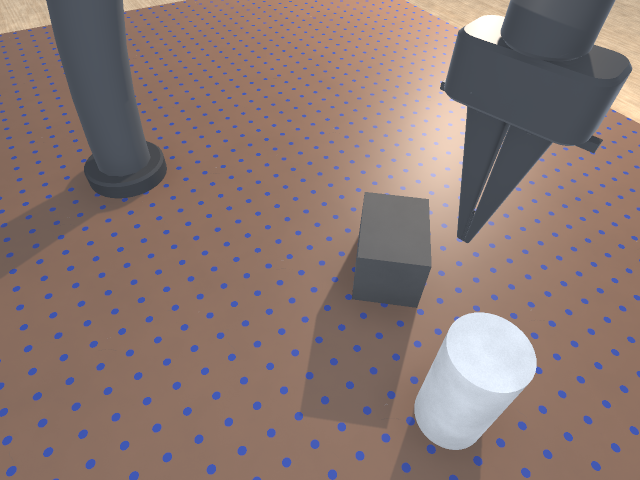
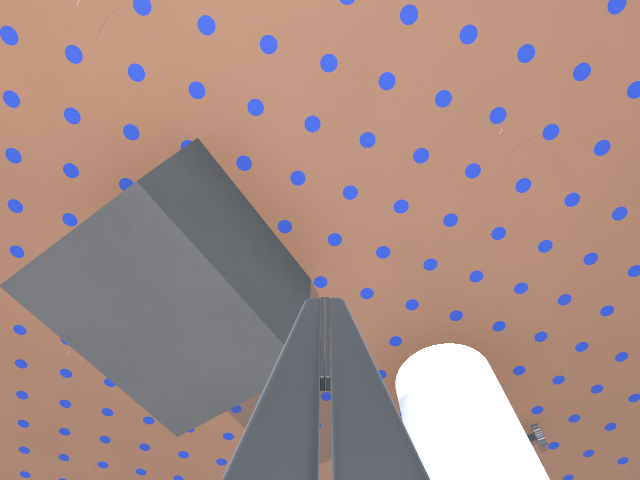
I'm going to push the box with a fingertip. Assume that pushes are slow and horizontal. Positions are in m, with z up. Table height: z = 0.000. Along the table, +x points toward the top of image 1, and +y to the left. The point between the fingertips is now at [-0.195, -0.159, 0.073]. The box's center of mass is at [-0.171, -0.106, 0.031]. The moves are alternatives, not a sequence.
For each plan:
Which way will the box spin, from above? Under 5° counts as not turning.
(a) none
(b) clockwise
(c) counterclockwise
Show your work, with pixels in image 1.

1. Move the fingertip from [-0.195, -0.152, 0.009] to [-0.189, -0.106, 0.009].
Center of mass: [390, 248]
Path: [437, 284] to [389, 278]
Looking along the push, its line passes 0.018 m left of the center of mass.
Pushing on the left turns it clockwise.
Answer: b

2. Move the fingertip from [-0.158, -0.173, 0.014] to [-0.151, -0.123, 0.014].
Center of mass: [390, 248]
Path: [452, 251] to [403, 245]
Looking along the push, its line passes 0.022 m right of the center of mass.
Pushing on the right turns it counterclockwise.
Answer: c

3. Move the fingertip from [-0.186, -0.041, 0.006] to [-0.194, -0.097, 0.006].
Center of mass: [390, 248]
Path: [322, 276] to [380, 284]
Looking along the push, its line passes 0.024 m right of the center of mass.
Pushing on the right turns it counterclockwise.
Answer: c

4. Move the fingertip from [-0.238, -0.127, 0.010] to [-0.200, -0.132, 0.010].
Center of mass: [390, 248]
Path: [419, 322] to [418, 288]
Looking along the push, its line passes 0.031 m right of the center of mass.
Pushing on the right turns it counterclockwise.
Answer: c

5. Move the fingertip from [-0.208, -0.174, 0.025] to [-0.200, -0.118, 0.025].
Center of mass: [390, 248]
Path: [468, 285] to [406, 277]
Looking along the push, its line passes 0.027 m left of the center of mass.
Pushing on the left turns it clockwise.
Answer: b

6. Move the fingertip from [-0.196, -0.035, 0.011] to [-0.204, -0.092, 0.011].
Center of mass: [390, 248]
Path: [316, 282] to [377, 289]
Looking along the push, its line passes 0.035 m right of the center of mass.
Pushing on the right turns it counterclockwise.
Answer: c

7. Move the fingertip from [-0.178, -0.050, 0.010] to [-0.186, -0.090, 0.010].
Center of mass: [390, 248]
Path: [331, 268] to [373, 274]
Looking along the push, its line passes 0.018 m right of the center of mass.
Pushing on the right turns it counterclockwise.
Answer: c

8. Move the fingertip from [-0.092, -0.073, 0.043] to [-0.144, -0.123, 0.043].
Center of mass: [390, 248]
Path: [353, 184] to [406, 220]
Looking along the push, its line passes 0.030 m left of the center of mass.
Pushing on the left turns it clockwise.
Answer: b
